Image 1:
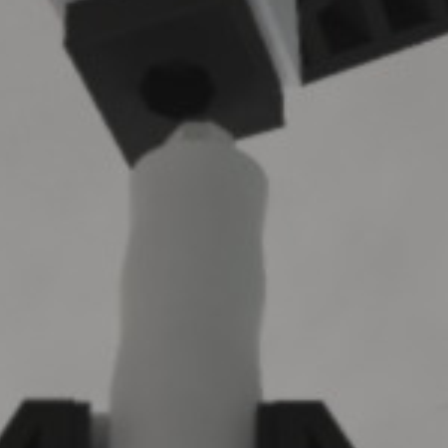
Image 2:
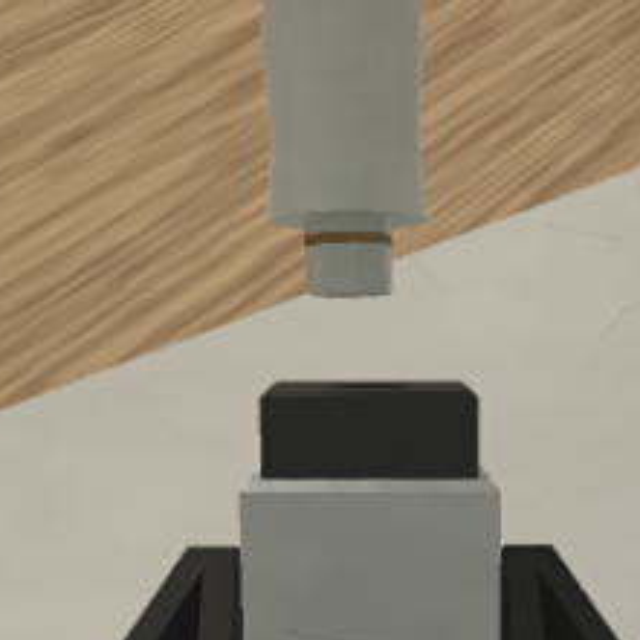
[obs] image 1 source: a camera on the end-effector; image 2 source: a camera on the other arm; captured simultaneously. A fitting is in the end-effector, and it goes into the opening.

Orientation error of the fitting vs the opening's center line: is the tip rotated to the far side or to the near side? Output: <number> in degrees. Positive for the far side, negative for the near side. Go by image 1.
-2
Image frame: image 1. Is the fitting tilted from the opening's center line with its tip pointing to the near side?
yes
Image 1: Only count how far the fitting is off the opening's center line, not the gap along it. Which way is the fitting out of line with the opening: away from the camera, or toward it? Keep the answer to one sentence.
It is out of line away from the camera.
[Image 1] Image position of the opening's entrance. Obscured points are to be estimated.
(177, 90)
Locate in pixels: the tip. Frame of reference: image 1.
(201, 146)
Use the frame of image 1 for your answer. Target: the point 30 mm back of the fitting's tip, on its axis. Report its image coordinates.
(184, 420)
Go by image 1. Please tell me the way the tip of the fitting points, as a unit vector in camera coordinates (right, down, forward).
[0.03, -0.86, 0.51]
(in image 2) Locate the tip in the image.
(350, 295)
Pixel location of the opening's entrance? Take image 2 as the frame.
(369, 385)
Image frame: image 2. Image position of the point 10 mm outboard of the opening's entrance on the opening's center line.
(368, 248)
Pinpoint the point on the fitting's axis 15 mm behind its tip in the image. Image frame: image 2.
(343, 78)
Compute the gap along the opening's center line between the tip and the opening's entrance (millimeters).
6.6 mm
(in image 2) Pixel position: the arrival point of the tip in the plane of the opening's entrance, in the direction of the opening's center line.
(351, 386)
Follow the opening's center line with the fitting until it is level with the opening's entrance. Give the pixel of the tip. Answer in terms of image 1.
(200, 96)
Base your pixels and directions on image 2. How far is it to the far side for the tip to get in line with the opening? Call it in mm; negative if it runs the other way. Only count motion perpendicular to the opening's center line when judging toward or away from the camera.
1.8
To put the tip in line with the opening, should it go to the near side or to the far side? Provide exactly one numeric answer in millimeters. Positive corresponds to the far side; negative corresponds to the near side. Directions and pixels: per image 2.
1.8
